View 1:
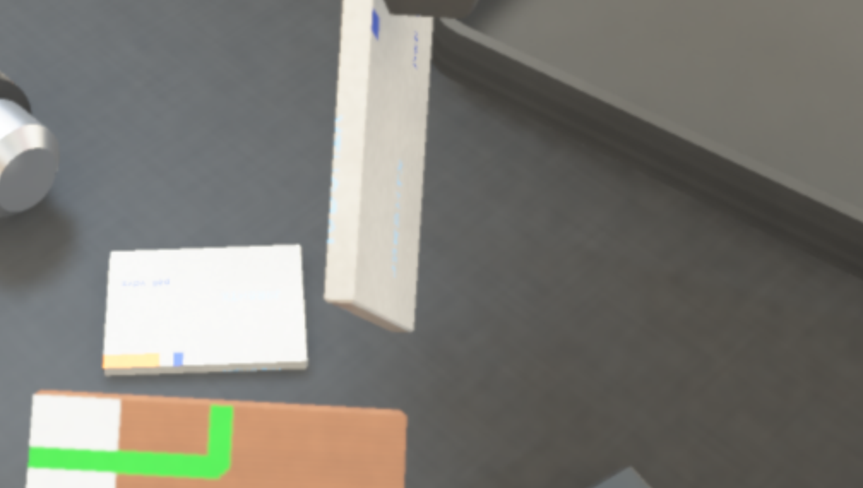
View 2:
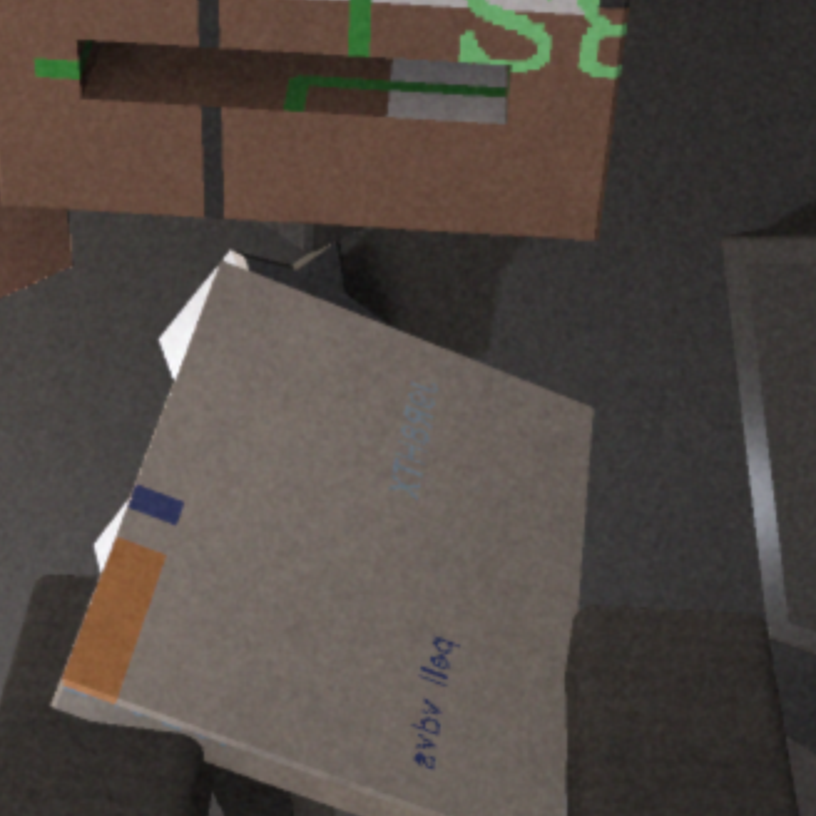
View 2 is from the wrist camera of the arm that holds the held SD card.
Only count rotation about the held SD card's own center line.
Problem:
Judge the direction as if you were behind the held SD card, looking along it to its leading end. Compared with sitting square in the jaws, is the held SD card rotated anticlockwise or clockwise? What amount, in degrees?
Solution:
19° clockwise
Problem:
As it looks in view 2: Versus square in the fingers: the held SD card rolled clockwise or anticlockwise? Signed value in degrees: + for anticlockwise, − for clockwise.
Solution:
-19
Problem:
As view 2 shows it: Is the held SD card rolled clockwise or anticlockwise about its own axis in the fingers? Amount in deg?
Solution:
19° clockwise
